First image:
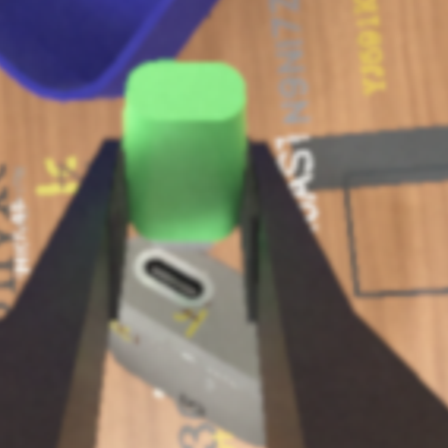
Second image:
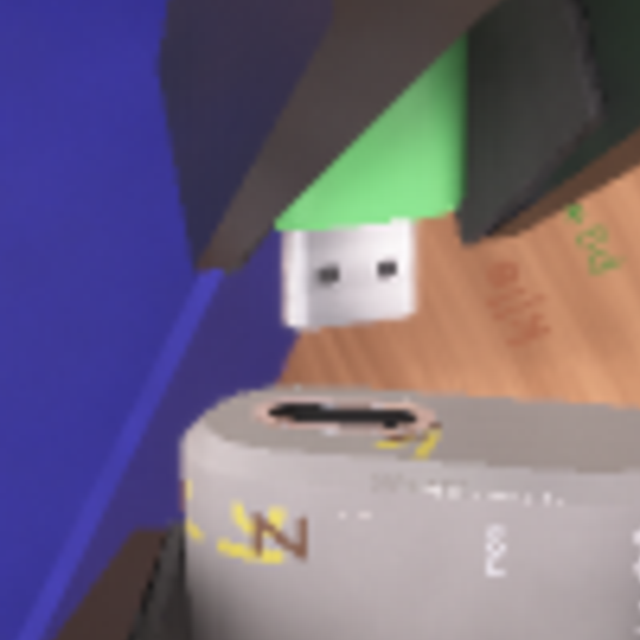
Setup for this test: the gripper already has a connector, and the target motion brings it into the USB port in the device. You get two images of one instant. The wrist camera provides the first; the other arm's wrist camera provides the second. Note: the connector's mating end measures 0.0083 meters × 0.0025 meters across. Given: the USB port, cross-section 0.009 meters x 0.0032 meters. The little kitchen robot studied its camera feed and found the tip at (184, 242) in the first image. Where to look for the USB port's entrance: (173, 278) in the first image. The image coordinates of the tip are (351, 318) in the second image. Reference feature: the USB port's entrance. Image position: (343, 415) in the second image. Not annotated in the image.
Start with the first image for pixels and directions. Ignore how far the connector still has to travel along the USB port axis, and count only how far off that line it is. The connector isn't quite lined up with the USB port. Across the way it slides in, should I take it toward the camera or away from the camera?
toward
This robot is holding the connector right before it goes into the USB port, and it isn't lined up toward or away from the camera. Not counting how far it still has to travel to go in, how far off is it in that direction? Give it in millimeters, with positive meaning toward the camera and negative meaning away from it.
-2.1 mm
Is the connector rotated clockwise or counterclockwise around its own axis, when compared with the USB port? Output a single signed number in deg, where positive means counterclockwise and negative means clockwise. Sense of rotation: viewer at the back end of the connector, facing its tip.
32
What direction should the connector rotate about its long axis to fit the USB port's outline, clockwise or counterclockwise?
clockwise
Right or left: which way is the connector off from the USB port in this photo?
It's off to the right.
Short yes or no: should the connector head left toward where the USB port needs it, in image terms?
Yes
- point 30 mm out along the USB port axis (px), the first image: (175, 142)
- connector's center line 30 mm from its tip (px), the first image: (185, 103)
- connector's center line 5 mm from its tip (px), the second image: (350, 238)
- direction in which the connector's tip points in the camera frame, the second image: [0.00, 0.95, 0.30]
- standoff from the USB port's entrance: 0.53 cm
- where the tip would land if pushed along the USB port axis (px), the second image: (353, 401)
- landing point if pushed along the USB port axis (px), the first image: (183, 264)
